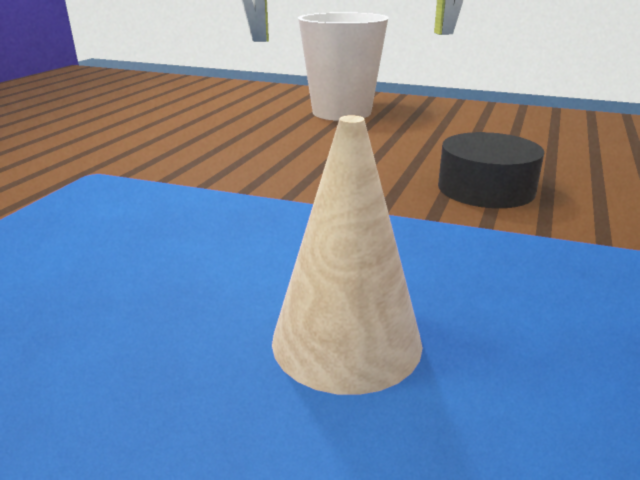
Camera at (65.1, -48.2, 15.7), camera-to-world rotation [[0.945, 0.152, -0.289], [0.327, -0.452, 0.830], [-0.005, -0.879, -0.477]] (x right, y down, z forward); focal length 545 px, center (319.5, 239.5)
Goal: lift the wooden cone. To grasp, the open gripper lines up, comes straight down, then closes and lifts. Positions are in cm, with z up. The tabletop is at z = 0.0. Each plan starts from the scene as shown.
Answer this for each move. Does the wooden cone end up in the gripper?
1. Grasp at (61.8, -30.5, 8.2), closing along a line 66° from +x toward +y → No.
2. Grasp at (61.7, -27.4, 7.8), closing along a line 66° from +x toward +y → No.
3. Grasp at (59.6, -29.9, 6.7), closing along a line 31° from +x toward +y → Yes.
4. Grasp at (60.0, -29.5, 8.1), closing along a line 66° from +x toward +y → Yes.
